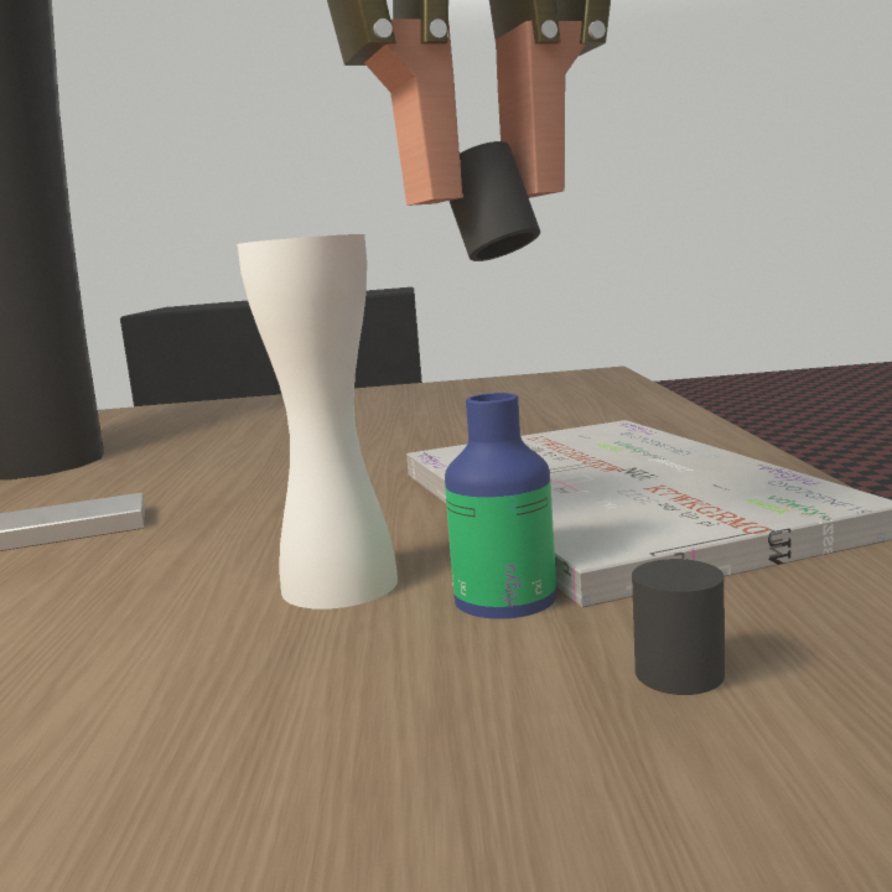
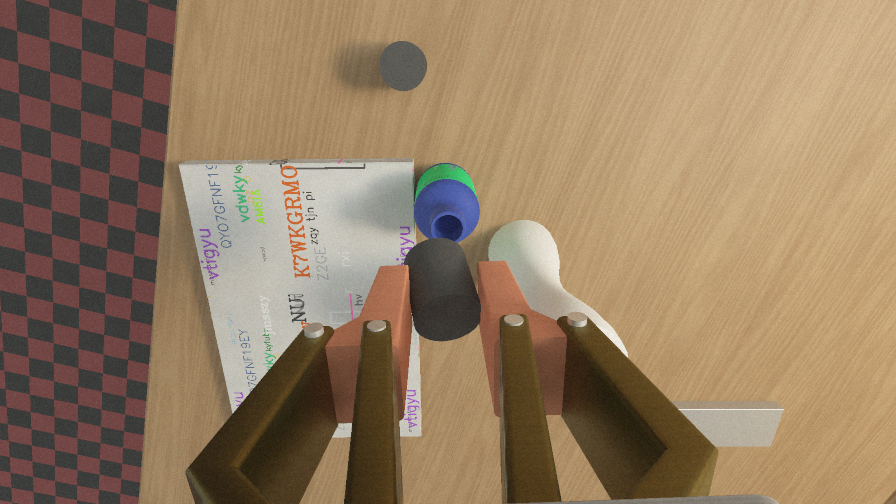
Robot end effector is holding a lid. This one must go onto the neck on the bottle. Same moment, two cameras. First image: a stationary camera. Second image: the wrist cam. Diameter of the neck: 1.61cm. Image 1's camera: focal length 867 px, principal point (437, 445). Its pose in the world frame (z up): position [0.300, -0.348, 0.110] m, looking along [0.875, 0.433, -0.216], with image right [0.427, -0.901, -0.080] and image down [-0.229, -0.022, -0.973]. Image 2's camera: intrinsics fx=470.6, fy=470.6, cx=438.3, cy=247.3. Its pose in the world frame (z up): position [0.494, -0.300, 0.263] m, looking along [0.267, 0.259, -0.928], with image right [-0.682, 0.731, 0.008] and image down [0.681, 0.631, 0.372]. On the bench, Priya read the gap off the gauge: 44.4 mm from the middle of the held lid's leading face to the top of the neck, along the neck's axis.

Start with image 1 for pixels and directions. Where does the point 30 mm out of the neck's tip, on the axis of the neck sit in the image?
(485, 297)
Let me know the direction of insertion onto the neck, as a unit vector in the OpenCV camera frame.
[0.08, 0.97, 0.22]
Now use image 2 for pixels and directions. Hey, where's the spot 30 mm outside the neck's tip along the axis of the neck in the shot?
(450, 254)
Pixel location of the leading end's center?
(434, 261)
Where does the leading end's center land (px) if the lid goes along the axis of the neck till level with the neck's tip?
(434, 221)
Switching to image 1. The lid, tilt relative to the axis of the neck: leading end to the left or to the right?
Right
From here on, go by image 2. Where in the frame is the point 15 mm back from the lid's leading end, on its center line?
(441, 291)
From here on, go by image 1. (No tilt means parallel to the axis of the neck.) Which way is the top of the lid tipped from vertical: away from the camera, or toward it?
away
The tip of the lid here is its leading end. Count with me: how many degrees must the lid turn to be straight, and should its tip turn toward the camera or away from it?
14.6 degrees, away from the camera.
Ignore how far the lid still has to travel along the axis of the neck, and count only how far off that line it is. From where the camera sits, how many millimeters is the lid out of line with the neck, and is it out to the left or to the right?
6.9 mm, to the right
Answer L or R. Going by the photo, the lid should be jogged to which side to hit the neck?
L
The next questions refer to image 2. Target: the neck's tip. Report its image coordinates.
(448, 228)
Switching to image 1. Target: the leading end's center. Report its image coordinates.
(505, 246)
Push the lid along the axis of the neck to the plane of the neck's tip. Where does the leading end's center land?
(514, 396)
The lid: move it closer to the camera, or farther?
Farther
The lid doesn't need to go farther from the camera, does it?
Yes, it does.
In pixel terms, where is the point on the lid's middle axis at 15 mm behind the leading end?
(488, 198)
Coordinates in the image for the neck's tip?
(491, 397)
